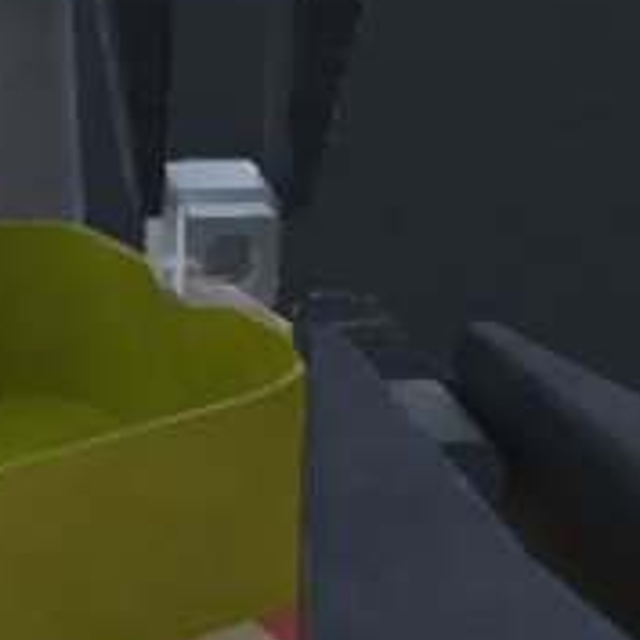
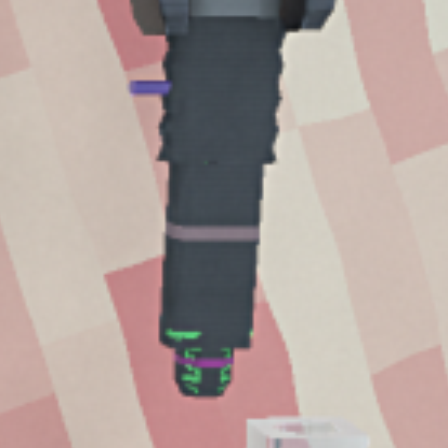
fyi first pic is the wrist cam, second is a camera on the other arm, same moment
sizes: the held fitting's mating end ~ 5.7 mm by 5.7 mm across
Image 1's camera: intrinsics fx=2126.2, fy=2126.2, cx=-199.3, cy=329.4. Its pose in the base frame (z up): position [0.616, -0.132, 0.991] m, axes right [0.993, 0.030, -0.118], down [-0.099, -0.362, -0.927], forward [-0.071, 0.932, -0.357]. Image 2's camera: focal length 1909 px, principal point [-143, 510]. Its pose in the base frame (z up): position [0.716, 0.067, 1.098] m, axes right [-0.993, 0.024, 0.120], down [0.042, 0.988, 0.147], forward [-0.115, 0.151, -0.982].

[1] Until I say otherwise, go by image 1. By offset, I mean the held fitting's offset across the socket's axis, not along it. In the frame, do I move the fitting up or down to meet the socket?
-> up
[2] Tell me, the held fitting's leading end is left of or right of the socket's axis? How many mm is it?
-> 10.1 mm right
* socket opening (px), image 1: [231, 261]
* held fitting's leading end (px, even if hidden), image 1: [325, 311]
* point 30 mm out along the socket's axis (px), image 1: [278, 338]
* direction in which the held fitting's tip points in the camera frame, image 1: [0.07, -0.25, 0.97]
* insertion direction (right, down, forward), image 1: [0.04, -0.28, 0.96]
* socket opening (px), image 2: [306, 427]
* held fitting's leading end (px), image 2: [201, 393]
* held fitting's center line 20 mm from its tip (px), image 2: [213, 203]
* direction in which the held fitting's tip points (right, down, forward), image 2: [-0.02, 0.96, 0.26]
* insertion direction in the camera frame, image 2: [0.01, 0.97, 0.24]
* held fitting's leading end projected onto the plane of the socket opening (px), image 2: [200, 419]
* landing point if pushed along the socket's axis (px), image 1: [320, 304]
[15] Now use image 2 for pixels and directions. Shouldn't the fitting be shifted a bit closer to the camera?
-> Yes
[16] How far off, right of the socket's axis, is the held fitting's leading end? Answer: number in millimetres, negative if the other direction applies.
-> -10.8
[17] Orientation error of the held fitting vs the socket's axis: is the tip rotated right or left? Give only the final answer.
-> left
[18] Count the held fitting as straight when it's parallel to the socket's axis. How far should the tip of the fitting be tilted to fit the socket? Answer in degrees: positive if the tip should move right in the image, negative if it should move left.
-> +2°
